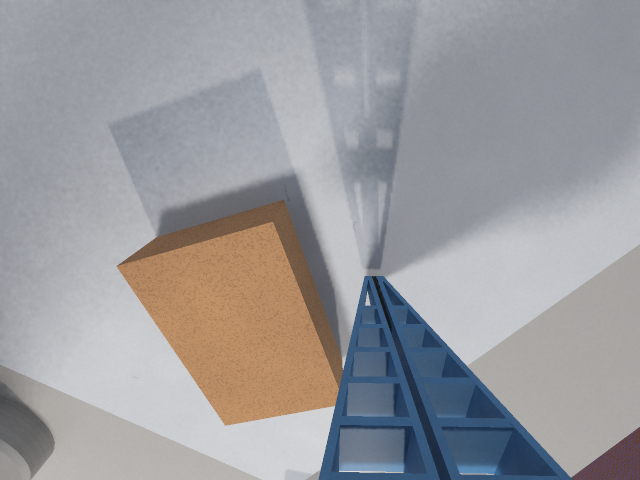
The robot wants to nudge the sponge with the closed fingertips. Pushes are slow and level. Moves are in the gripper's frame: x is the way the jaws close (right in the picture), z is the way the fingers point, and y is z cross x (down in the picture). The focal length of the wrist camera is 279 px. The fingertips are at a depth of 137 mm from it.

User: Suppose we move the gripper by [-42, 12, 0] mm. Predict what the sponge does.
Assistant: It slides along with almost no turn.
